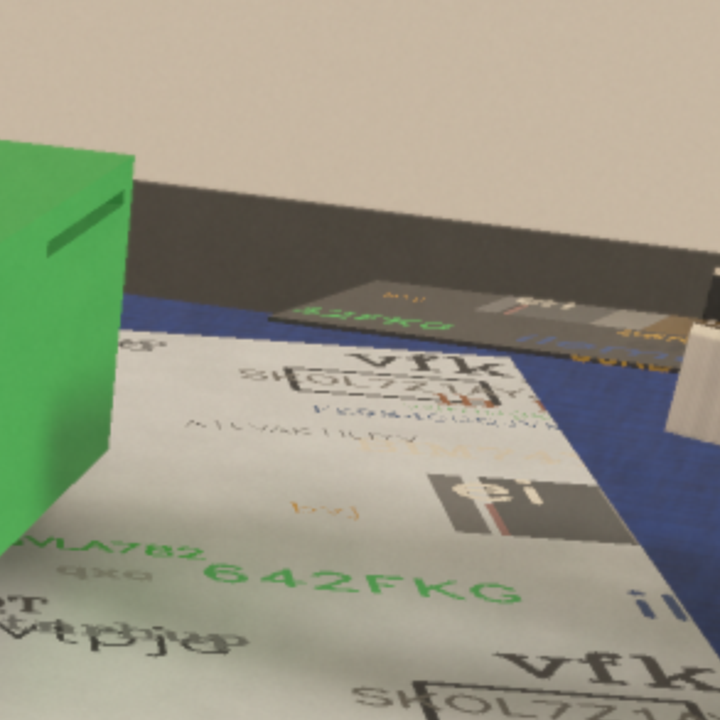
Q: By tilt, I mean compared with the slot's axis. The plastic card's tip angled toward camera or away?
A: away
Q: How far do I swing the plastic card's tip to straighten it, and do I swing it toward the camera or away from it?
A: 10°, toward the camera
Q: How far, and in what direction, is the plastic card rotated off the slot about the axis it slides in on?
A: 3 degrees clockwise
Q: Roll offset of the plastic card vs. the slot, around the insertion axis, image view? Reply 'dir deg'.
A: cw 3
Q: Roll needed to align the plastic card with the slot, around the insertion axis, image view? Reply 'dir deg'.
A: ccw 3
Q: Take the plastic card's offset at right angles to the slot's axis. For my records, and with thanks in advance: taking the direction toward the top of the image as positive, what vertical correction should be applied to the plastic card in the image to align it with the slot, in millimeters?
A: +8.1 mm
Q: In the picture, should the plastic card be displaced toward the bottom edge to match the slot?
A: No
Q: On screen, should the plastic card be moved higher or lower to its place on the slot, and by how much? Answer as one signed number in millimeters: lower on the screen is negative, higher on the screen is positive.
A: +8.1 mm
